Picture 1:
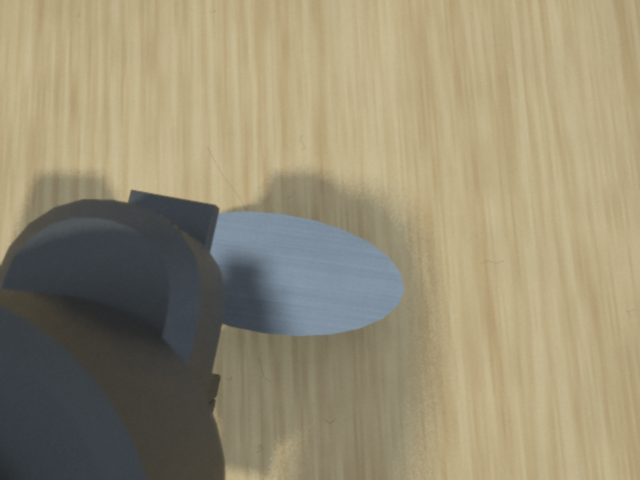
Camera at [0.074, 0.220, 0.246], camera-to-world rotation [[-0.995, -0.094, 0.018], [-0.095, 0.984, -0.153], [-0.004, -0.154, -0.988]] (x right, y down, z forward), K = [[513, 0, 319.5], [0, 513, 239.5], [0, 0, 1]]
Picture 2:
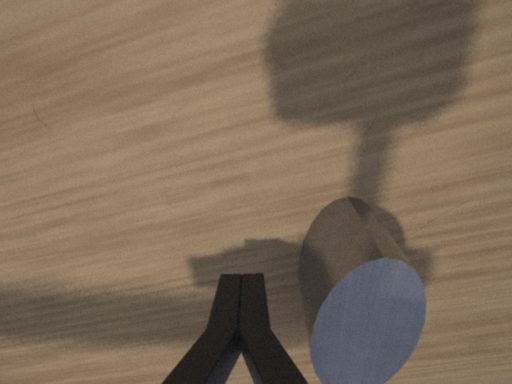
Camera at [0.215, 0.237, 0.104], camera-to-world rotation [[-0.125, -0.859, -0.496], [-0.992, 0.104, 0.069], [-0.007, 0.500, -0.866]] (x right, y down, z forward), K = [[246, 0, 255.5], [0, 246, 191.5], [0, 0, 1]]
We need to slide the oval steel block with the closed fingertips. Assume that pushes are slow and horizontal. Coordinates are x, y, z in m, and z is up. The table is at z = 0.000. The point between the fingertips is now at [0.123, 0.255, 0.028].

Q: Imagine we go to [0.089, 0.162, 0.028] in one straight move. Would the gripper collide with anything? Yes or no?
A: Yes
